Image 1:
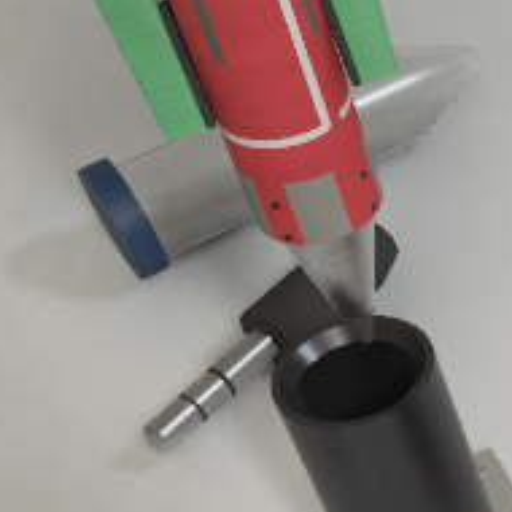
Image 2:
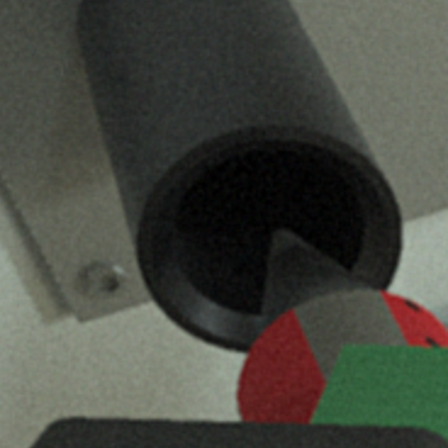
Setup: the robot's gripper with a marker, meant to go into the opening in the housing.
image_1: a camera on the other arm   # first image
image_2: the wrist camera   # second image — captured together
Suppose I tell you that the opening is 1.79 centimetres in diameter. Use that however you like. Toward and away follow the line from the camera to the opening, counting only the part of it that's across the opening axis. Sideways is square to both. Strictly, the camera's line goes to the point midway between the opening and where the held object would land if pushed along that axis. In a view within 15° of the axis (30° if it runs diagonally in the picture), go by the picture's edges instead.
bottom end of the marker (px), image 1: (367, 339)
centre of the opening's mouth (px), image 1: (352, 370)
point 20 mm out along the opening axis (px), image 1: (309, 266)
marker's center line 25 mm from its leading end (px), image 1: (318, 203)
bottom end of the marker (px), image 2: (282, 238)
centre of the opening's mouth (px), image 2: (275, 246)
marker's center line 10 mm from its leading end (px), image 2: (307, 293)
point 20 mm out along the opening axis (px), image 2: (323, 364)
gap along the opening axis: 5.0 mm
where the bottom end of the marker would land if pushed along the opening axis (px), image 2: (271, 211)
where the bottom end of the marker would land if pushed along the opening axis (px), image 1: (377, 364)
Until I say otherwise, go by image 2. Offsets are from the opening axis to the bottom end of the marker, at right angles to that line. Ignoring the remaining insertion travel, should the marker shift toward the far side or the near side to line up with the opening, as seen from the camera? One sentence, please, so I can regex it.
It should shift toward the far side.
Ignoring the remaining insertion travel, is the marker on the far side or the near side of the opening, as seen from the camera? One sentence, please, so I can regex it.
It is on the near side.
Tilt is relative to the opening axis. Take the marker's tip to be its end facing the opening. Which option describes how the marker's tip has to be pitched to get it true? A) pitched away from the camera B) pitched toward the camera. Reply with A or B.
B
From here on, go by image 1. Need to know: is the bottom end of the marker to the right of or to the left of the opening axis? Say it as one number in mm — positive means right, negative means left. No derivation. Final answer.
3.7
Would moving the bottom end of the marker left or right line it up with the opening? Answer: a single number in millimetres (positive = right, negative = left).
-3.7
